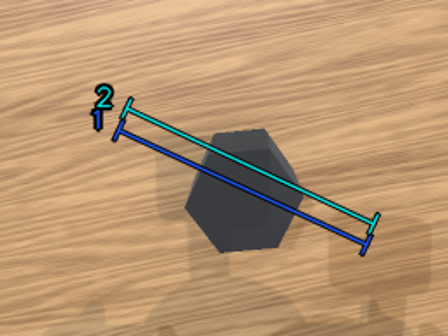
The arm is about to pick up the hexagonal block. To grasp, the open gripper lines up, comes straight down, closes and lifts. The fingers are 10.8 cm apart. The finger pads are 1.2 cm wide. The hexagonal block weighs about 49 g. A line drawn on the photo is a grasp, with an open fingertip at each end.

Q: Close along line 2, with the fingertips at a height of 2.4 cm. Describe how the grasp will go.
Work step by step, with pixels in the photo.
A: Open fingertips: (126, 108) and (373, 223)
Way in: clear.
The fingers overlap it by 2.0 cm from their tips.
Width at the pads: 3.7 cm
Once gripped, the pads press on it head-on.
Weight: about 49 g
Center of mass: (243, 186), 0.9 cm horizontally from the middle of where it's gripped
The pads can hold that.
Answer: It's held firmly, and lifts cleanly.
